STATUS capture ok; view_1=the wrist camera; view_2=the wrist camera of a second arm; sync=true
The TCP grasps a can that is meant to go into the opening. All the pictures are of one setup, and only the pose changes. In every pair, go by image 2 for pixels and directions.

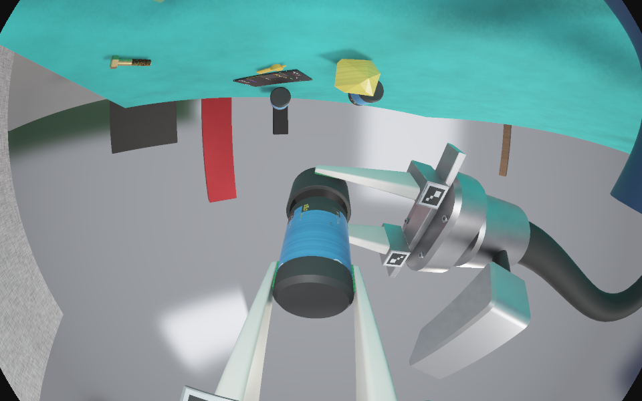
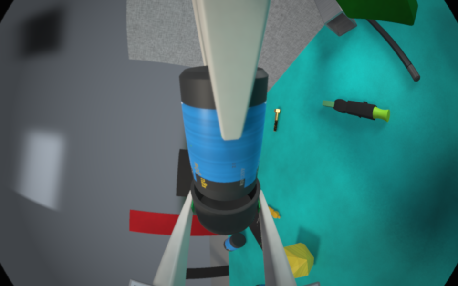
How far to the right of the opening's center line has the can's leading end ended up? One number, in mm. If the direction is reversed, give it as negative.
0.0

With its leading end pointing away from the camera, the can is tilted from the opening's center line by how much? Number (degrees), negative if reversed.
0

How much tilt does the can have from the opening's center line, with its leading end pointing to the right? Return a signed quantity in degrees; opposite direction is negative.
0

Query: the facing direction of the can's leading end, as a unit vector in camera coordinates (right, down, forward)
[0.00, 0.85, 0.53]

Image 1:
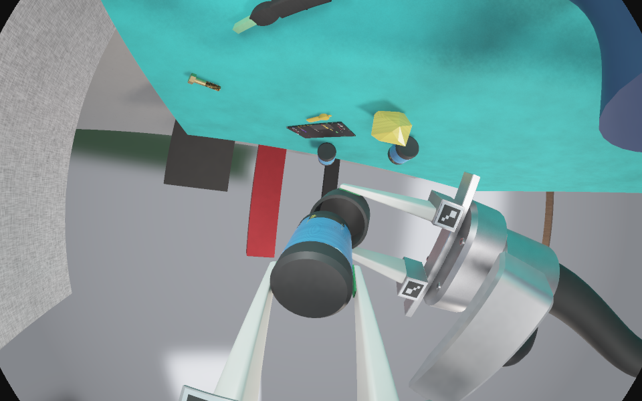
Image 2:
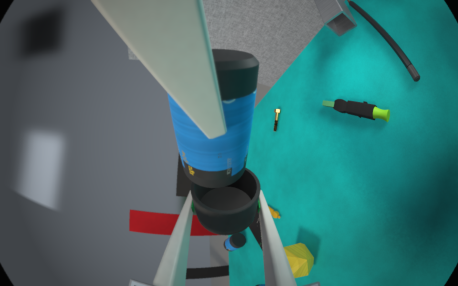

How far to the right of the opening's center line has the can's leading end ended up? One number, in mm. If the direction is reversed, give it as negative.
-5.3

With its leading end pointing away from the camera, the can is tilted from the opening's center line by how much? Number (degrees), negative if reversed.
9

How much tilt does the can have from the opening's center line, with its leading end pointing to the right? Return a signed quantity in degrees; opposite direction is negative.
-1

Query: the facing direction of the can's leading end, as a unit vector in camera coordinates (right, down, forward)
[-0.03, 0.76, 0.65]

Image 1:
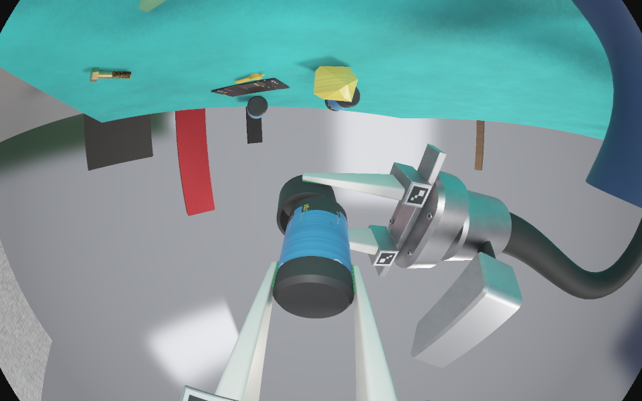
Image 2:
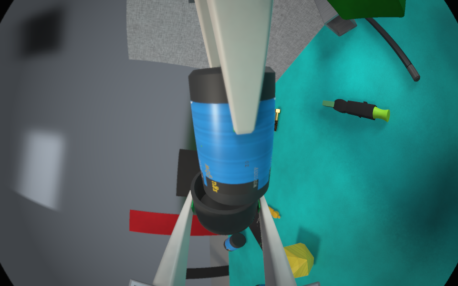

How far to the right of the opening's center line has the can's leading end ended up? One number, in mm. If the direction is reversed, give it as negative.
5.7

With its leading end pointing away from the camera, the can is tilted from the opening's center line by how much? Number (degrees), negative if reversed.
-6

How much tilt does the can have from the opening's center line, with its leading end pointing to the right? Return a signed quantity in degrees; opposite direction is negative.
3

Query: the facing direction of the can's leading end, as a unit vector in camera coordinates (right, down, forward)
[0.05, 0.90, 0.43]

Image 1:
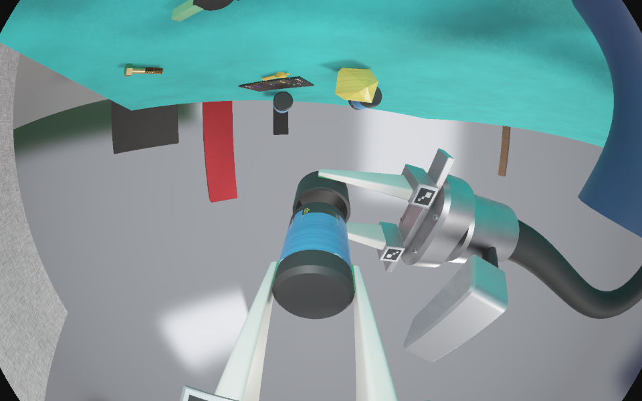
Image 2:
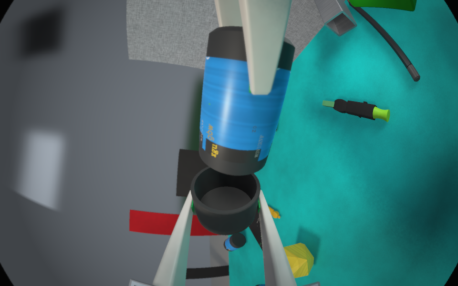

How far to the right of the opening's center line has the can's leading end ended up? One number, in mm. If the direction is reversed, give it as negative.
3.7

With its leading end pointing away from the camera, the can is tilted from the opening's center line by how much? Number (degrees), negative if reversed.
-2

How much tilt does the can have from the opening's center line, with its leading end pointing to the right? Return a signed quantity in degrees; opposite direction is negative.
-8

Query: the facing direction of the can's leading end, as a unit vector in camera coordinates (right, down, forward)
[-0.13, 0.86, 0.50]

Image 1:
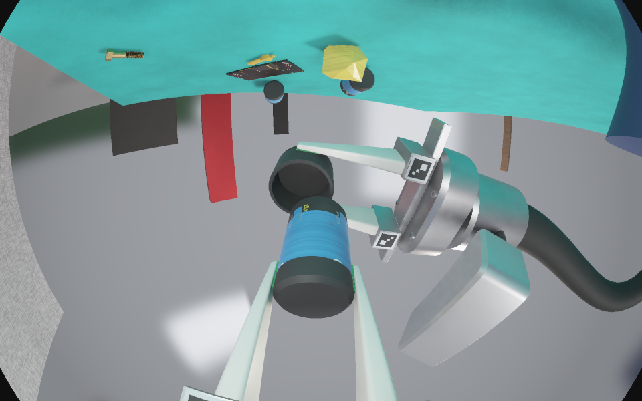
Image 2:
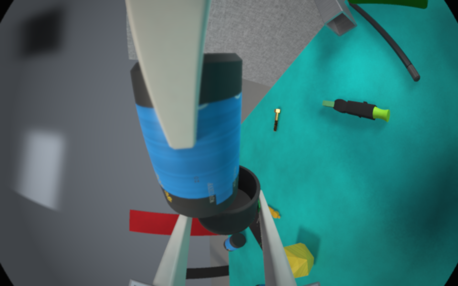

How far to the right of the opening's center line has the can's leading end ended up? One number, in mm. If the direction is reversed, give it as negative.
-12.2

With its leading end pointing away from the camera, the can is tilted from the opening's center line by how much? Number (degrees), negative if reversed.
0

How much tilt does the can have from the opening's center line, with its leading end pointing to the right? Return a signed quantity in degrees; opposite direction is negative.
0

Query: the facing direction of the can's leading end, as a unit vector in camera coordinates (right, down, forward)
[0.00, 0.85, 0.53]
